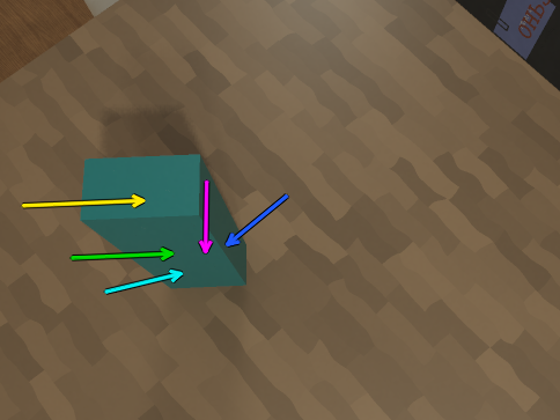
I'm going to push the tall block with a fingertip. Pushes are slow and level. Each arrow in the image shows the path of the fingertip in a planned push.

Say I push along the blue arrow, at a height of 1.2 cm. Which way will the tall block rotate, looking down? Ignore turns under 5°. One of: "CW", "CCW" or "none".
CW
